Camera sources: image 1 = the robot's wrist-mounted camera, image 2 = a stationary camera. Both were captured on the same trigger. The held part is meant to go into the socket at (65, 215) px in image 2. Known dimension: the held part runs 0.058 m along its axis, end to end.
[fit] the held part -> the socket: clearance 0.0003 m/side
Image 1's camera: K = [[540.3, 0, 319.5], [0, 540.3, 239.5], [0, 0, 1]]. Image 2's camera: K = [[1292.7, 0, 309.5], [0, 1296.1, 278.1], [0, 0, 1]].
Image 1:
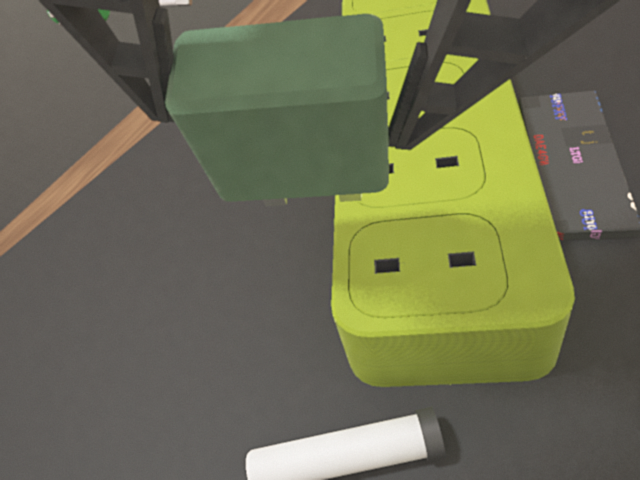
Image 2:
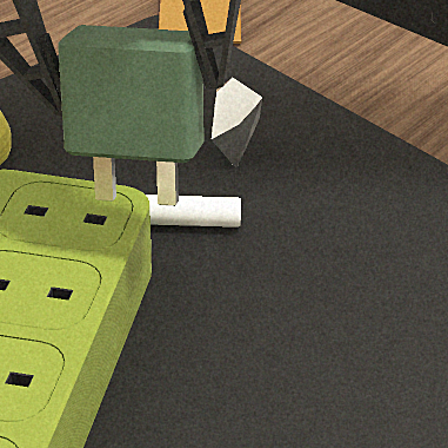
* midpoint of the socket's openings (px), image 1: (423, 262)
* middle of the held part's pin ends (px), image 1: (313, 198)
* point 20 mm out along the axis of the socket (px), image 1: (420, 218)
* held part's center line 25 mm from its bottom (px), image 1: (299, 150)
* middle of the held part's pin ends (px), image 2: (137, 201)
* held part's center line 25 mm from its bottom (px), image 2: (134, 131)
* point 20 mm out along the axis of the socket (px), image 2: (62, 169)
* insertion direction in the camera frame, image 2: [-0.06, 0.77, 0.64]
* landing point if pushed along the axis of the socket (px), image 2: (138, 247)
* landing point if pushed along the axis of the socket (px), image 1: (326, 240)
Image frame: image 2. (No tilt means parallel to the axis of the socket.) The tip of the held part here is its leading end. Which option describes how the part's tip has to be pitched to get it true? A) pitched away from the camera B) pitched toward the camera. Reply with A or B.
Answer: A
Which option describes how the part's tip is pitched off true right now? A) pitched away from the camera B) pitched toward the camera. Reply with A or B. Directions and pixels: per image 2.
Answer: B
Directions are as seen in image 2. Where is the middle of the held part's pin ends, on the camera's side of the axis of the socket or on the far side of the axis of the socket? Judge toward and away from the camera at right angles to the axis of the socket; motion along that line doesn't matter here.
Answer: camera's side
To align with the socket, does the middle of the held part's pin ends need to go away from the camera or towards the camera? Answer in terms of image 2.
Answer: away
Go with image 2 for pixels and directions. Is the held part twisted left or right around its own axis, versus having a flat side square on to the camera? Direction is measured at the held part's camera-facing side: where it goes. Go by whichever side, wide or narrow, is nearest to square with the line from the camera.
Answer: left
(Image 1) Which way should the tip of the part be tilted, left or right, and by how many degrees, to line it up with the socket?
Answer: Right, 2 degrees
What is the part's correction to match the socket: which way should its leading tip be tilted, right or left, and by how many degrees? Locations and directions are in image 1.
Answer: Right, 2 degrees
